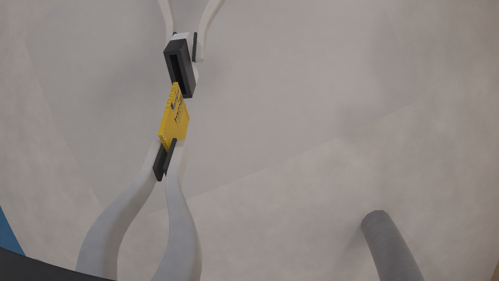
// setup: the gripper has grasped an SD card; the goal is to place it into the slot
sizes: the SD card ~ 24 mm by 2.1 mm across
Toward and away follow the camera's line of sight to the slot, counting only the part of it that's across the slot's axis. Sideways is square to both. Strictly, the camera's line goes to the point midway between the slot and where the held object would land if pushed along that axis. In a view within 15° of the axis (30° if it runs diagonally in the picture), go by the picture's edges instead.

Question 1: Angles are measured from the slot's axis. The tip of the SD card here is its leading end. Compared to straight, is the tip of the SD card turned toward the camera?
Yes
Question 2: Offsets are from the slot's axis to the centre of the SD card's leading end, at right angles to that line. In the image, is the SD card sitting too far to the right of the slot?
Yes
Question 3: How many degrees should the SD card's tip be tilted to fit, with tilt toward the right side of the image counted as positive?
3°
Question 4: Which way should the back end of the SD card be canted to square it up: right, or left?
It should be canted left.
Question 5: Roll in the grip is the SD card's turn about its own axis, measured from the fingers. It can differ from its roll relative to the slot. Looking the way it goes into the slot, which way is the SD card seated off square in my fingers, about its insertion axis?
Counterclockwise
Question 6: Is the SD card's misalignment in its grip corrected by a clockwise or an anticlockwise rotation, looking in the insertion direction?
Clockwise
